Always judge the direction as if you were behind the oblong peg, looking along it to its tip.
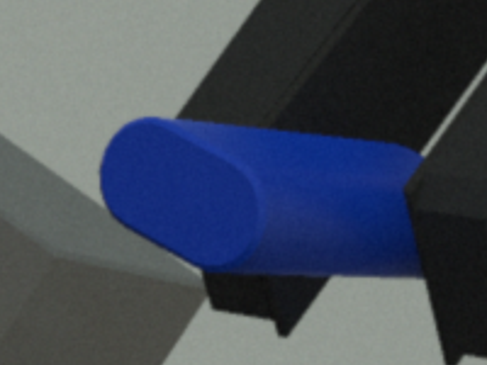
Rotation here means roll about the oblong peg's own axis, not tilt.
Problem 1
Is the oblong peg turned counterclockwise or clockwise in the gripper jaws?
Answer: Counterclockwise
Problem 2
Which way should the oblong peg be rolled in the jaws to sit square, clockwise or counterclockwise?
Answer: Clockwise
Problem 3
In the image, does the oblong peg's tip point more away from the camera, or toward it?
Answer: Toward
